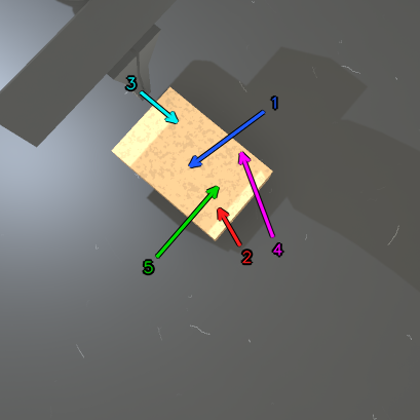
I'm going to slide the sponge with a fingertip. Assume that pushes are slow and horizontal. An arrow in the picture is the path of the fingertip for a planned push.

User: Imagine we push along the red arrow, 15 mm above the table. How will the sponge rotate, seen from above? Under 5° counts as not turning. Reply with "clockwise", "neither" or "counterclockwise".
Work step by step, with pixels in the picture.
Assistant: The push goes from (239, 244) to (219, 209).
In the picture, it goes mostly up.
The center of mass is at (193, 165).
The push's line passes through the center of mass.
Pushing up, through the center of mass, slides it with almost no turn.
Answer: neither
